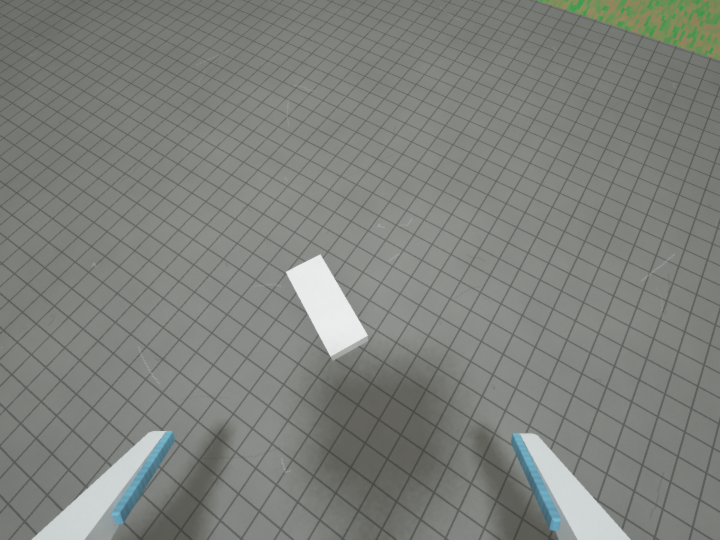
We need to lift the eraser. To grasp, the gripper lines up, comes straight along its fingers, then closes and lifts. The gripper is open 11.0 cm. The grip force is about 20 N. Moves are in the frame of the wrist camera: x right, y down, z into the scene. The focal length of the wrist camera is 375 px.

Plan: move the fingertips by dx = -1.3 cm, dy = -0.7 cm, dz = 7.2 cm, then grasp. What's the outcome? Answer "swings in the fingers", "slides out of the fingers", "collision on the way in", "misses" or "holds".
misses
